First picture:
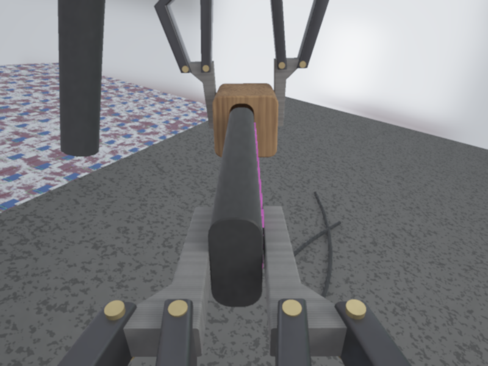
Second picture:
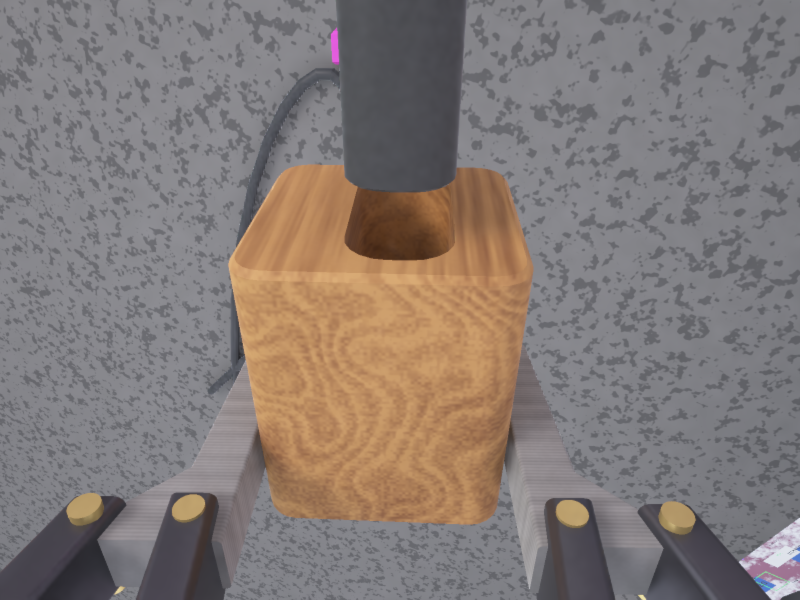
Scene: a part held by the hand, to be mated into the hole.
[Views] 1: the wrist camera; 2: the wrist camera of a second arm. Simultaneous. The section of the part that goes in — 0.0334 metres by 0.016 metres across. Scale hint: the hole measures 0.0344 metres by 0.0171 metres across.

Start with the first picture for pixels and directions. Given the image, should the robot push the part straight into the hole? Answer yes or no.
Yes. It's lined up and straight, so guide it straight in.
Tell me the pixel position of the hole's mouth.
(241, 128)
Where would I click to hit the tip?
(241, 132)
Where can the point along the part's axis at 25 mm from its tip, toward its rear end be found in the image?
(241, 144)
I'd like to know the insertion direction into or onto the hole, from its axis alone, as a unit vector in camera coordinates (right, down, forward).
[0.00, -0.42, 0.91]
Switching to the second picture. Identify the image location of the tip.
(402, 152)
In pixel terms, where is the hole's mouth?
(402, 209)
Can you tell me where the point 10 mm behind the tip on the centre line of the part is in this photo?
(403, 86)
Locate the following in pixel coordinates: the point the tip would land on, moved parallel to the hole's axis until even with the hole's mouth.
(402, 209)
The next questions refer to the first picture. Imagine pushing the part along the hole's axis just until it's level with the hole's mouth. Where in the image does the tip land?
(241, 128)
